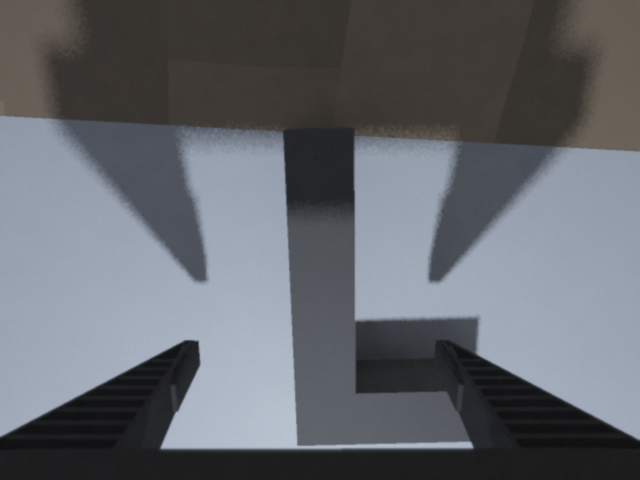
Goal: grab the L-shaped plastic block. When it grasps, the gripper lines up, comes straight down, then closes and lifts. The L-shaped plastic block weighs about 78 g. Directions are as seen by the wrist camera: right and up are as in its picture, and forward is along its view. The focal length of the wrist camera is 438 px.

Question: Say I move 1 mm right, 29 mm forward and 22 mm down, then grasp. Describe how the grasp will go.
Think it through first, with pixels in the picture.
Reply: Open fingertips: (221, 387) and (418, 387)
Their height above the table: 3 mm
Way in: a finger hits the L-shaped plastic block at (431, 407).
Answer: A finger hits the L-shaped plastic block on the way in.

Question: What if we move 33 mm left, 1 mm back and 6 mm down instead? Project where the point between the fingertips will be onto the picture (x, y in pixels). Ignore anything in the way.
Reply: (222, 371)

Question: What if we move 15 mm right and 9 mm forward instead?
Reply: (357, 345)

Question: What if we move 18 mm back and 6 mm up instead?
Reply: (317, 347)

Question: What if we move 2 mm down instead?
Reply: (317, 356)

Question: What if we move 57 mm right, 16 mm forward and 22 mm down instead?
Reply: (462, 397)
